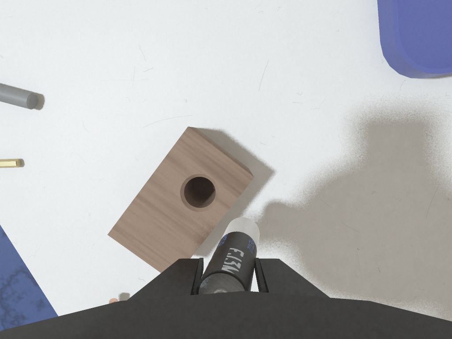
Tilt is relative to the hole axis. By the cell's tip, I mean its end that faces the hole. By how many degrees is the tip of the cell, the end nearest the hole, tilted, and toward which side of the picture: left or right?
10° to the right
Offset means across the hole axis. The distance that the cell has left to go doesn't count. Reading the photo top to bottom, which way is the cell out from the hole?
Toward the bottom
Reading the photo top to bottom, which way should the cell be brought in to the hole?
Toward the top
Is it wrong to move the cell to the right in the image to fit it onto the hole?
Yes
